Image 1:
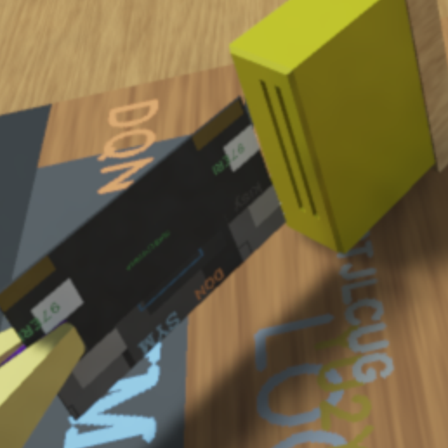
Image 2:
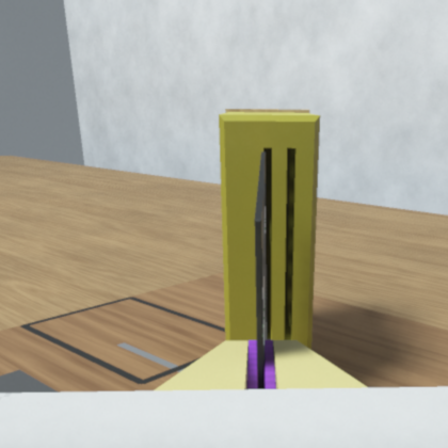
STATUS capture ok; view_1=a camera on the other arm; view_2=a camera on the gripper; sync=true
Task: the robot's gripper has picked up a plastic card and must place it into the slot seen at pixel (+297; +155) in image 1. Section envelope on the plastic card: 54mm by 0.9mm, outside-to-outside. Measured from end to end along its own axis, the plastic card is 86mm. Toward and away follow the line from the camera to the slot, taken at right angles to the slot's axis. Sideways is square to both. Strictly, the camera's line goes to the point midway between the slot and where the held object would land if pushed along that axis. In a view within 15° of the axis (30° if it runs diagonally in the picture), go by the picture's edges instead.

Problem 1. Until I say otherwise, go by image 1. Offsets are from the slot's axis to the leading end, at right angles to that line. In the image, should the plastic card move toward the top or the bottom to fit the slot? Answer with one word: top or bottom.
bottom
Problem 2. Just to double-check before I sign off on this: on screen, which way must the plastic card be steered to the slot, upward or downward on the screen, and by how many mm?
Downward, 5.4 mm
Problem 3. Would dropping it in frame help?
Yes
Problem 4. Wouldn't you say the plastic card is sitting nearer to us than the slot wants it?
No
